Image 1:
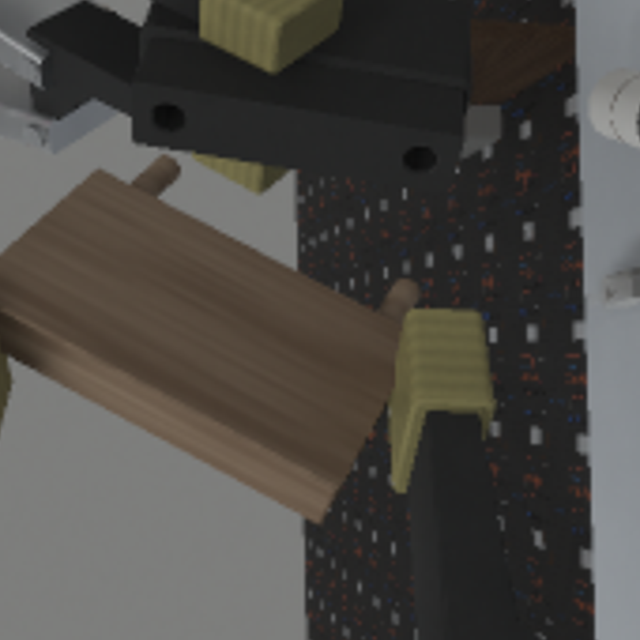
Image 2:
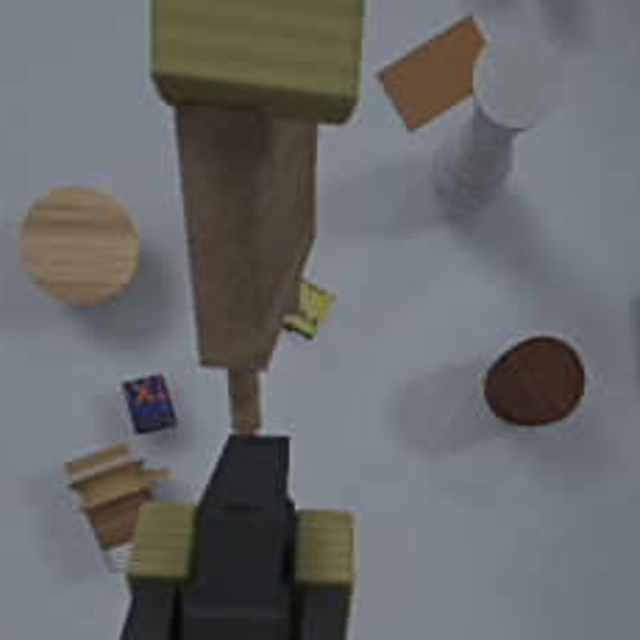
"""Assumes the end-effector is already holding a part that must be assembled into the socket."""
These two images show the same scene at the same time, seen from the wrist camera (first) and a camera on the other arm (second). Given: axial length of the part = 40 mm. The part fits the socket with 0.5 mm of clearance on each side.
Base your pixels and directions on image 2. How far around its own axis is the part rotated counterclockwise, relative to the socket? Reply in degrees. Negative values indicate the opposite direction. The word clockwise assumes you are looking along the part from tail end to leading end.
-7

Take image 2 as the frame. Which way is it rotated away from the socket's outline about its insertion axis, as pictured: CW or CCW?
CW

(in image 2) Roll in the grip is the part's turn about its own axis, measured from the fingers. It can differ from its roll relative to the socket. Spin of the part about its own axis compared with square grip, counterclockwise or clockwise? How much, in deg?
Clockwise, 11°

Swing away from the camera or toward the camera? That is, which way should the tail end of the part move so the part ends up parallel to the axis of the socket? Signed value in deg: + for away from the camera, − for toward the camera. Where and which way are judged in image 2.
+19

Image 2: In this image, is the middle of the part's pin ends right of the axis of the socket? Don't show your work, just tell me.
Yes

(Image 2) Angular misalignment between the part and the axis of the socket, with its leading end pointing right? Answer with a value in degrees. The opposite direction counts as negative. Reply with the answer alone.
+4

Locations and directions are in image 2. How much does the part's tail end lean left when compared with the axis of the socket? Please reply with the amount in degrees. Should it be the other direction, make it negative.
+4
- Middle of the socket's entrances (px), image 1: [296, 140]
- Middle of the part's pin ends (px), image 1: [288, 225]
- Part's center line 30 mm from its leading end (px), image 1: [183, 356]
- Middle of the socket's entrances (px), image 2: [250, 468]
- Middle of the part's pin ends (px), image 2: [270, 363]
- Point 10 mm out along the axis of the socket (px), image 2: [252, 407]
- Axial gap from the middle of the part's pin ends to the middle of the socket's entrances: 16.7 mm
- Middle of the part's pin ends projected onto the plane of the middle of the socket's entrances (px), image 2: [267, 468]
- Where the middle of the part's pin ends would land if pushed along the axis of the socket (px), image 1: [299, 154]
